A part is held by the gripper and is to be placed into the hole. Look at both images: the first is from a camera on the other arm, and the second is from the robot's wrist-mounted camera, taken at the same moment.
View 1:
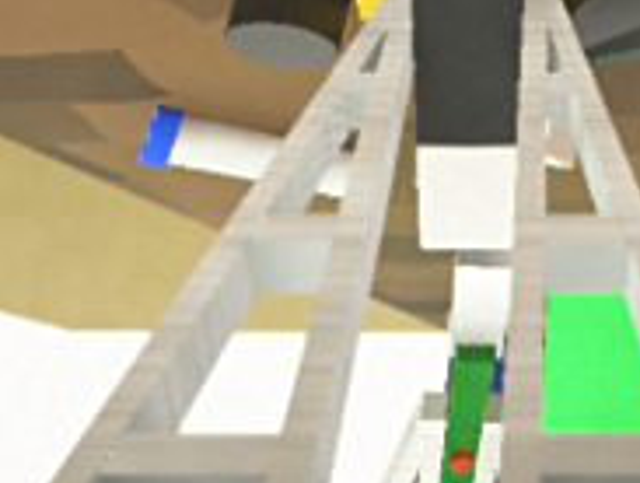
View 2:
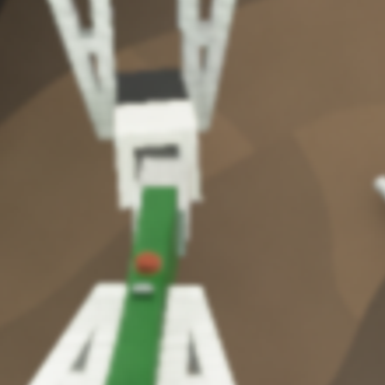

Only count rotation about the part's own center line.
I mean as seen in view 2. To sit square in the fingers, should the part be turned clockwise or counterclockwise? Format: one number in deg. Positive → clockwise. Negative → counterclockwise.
0
